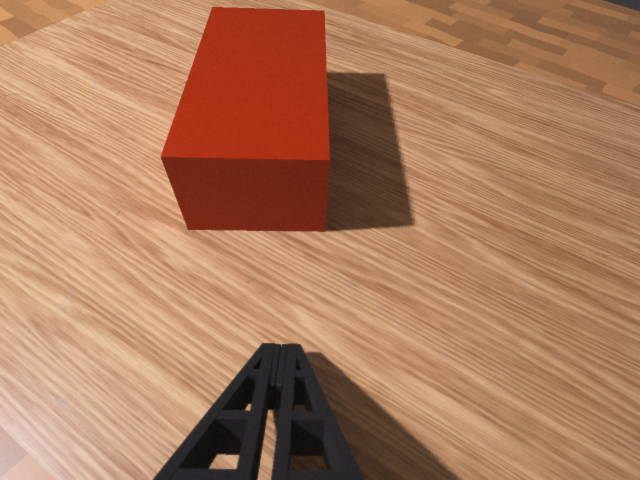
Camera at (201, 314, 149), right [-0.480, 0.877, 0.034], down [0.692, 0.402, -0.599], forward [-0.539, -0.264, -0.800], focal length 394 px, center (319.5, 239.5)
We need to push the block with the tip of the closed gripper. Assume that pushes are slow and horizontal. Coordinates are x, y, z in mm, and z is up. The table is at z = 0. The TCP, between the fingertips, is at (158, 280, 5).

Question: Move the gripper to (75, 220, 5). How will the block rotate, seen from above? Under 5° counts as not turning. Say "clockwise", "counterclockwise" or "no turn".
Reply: no turn
